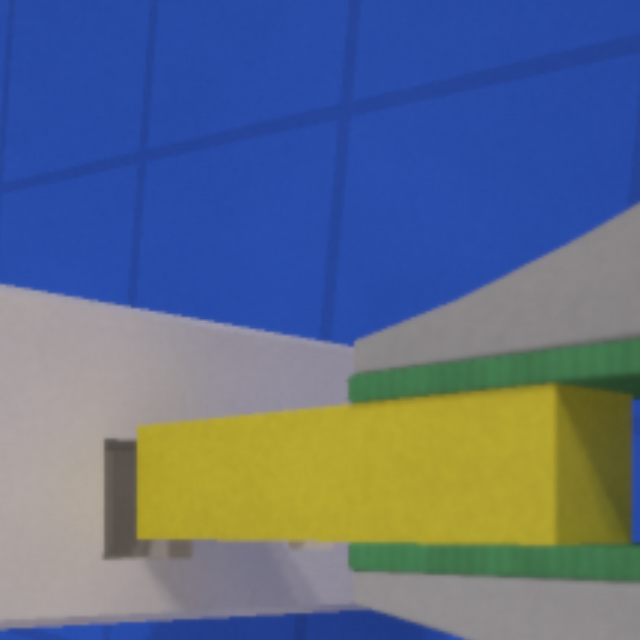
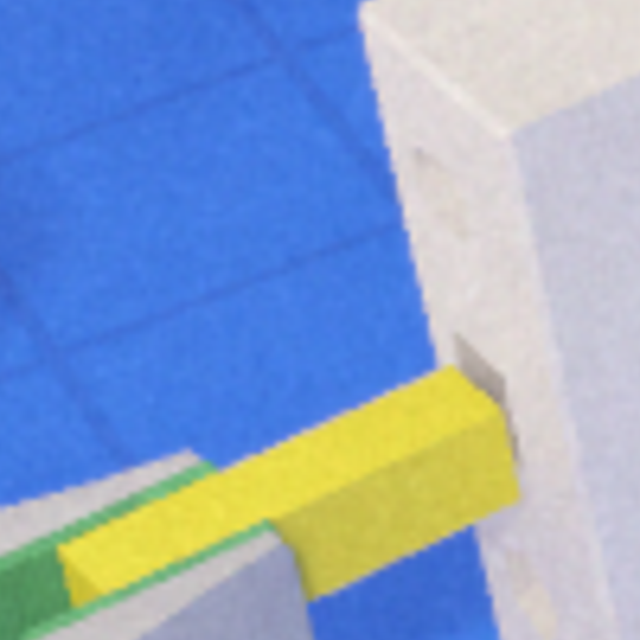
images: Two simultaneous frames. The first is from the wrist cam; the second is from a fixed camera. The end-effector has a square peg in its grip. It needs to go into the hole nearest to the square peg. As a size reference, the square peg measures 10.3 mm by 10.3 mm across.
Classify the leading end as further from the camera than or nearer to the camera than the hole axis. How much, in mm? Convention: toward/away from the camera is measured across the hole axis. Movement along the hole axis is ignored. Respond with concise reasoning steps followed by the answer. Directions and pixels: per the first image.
The first image: leading end at x=178, y=483, hole at x=149, y=500
The second image: leading end at x=486, y=431, hole at x=486, y=397
Let g be the gap along the axis, d the offset away from the first image's camera, and s the offset downward in the first image
s ≈ -1.5 mm
In the first image it looks 2.8 mm out along the axis: 0.67 g + 0.74 d + 0.01 s = 2.8
In the second image it looks 1.3 mm out along the axis: 0.96 g + 0.16 d + 0.24 s = 1.3
Solving: g = 1.3 mm, d = 2.6 mm
Answer: further, 2.6 mm
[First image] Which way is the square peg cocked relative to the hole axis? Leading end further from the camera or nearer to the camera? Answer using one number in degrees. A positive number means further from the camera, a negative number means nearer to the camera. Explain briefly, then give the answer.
If it were straight, the square peg would be seen about 43° from end-on
It's seen about 43° from end-on
Its rear end leans 43 - 43 = 0°
Answer: 0
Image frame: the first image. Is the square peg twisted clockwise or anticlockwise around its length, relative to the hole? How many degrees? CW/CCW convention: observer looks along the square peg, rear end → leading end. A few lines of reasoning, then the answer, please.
Across its leading end, its midline runs from x=178, y=538 to x=178, y=428
Matched to the hole, that would run from x=177, y=538 to x=179, y=428
So it's rolled about 1° anticlockwise
Answer: anticlockwise, 1°
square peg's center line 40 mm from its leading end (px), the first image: x=594, y=466
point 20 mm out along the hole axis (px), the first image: x=317, y=496
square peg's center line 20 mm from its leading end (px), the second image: x=293, y=523
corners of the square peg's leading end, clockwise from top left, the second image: x=451, y=364, x=501, y=410, x=522, y=499, x=471, y=452
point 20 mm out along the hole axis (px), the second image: x=294, y=488
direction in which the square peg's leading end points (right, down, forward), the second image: [0.79, -0.35, 0.49]
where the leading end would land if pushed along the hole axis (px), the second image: x=499, y=425
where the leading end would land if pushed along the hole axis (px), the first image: x=168, y=483
